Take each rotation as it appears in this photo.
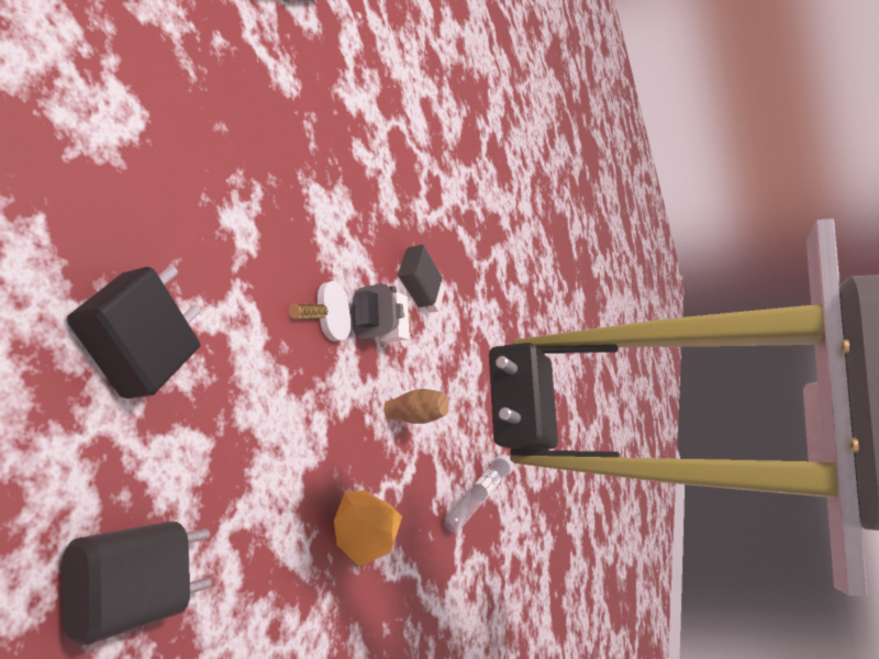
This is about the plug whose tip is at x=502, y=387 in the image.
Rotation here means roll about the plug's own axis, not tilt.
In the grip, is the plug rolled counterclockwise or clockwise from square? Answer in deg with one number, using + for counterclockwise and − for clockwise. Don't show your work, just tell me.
5
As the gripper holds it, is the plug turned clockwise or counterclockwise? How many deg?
Counterclockwise, 5°
